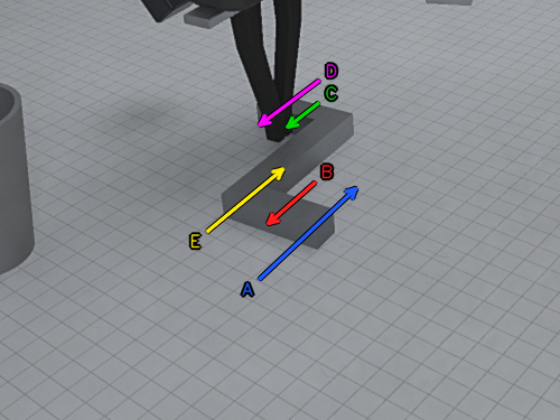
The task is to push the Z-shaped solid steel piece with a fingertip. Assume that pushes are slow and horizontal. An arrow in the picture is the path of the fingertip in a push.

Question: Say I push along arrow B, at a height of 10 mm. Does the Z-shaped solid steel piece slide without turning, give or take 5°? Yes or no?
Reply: No
